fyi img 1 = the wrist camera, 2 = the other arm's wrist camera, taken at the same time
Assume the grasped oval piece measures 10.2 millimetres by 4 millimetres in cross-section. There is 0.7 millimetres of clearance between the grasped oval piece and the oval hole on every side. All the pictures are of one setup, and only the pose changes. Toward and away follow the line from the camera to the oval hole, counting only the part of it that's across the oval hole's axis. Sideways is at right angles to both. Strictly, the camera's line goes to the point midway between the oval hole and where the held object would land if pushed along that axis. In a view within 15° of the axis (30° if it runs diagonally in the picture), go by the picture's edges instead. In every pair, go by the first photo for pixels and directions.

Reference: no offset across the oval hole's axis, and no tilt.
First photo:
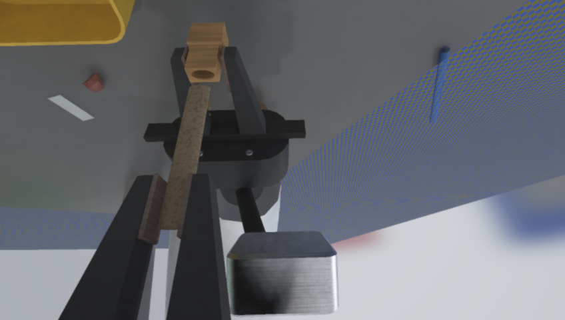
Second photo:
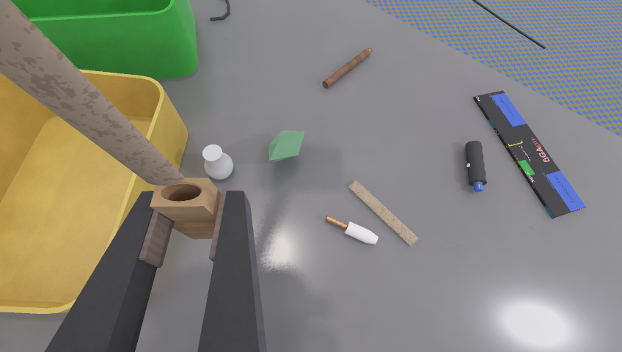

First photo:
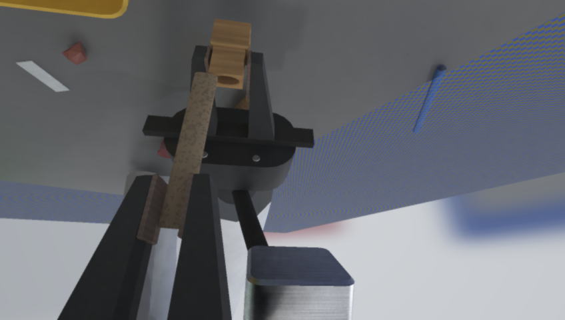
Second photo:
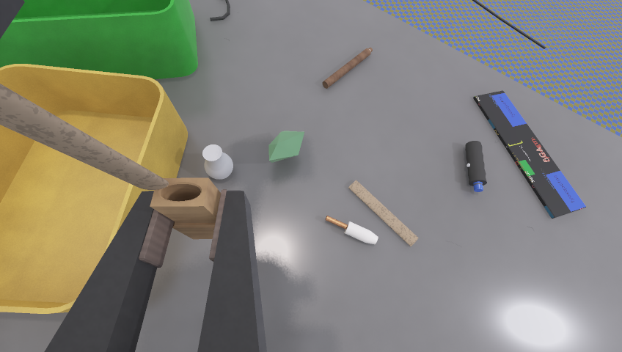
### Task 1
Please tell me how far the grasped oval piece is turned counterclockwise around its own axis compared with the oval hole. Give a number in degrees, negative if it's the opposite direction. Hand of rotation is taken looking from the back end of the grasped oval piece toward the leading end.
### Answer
-4

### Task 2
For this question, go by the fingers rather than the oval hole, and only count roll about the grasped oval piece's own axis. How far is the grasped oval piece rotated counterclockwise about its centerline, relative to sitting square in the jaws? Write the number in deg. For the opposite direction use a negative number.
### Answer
-11

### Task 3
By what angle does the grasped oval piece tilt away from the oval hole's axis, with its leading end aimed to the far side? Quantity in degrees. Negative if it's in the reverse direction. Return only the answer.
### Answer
-6

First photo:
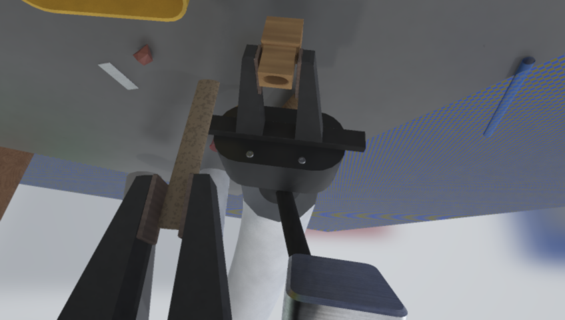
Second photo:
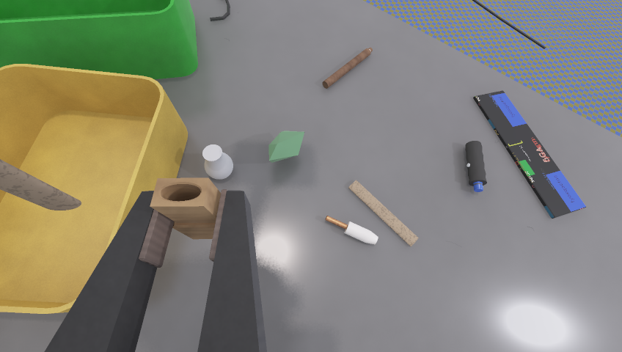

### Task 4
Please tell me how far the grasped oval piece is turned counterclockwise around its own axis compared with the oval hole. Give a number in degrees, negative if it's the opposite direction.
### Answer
0

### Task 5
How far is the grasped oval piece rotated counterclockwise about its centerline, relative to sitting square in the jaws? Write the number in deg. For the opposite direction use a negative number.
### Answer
0

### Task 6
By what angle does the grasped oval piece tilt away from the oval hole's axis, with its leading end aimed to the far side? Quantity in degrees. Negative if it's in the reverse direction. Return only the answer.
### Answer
2

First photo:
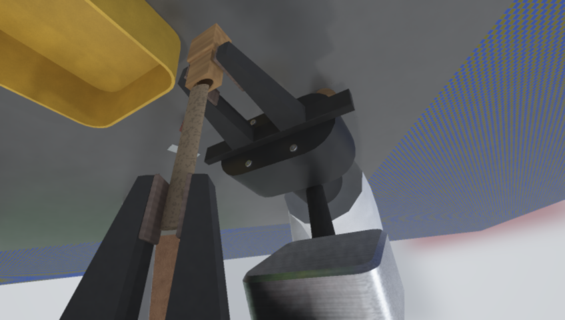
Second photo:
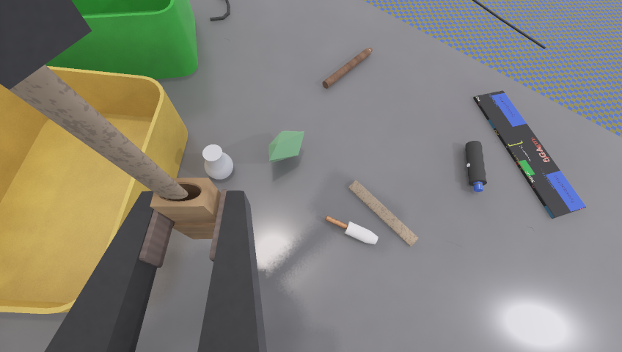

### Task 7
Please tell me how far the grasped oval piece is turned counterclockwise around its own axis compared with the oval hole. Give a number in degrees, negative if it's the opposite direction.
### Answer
-10

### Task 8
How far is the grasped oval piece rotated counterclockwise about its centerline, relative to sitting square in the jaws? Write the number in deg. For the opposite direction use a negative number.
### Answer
20

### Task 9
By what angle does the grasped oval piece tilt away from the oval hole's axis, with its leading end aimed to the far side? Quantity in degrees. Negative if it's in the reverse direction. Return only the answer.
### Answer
0

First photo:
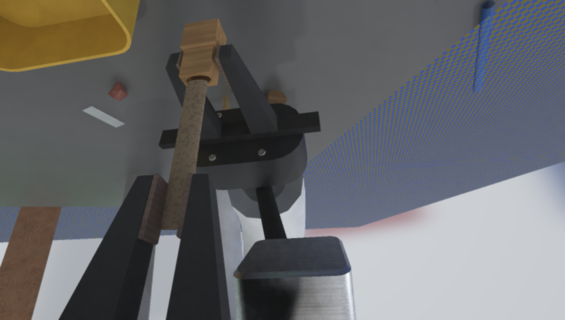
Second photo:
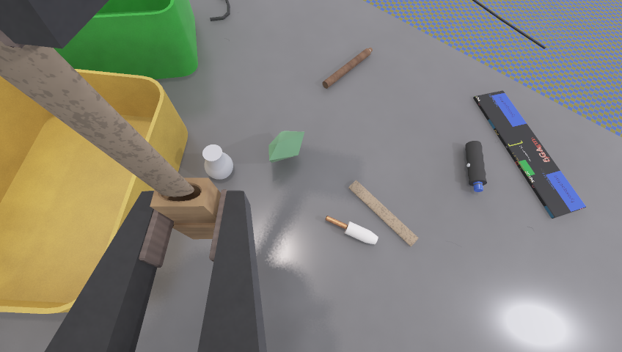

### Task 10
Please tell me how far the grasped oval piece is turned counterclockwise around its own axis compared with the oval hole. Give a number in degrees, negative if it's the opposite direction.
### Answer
0

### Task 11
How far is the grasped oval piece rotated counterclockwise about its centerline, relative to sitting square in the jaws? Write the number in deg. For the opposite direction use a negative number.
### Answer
9

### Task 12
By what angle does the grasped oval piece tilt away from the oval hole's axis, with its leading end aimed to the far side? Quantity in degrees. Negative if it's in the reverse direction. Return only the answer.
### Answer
0
